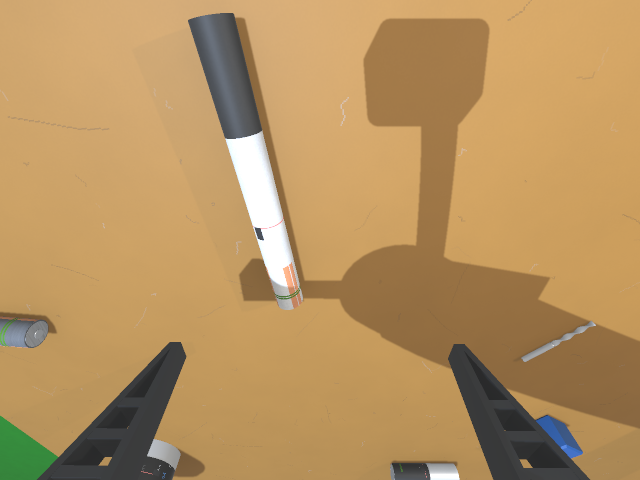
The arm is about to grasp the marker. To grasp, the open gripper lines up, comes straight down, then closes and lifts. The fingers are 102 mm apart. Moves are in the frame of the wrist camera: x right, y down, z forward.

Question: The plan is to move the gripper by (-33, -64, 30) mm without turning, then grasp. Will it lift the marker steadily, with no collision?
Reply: Yes.
